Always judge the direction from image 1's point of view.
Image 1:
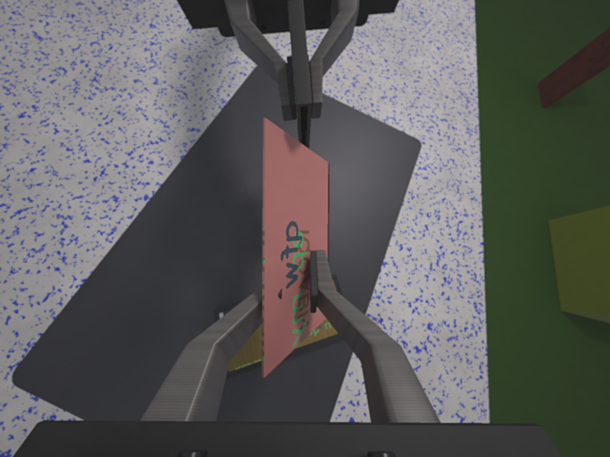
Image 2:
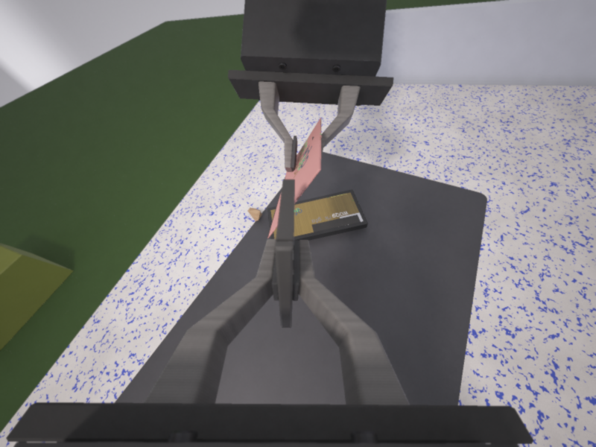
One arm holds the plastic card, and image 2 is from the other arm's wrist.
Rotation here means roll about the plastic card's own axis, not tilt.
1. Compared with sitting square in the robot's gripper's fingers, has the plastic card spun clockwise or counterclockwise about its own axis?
counterclockwise
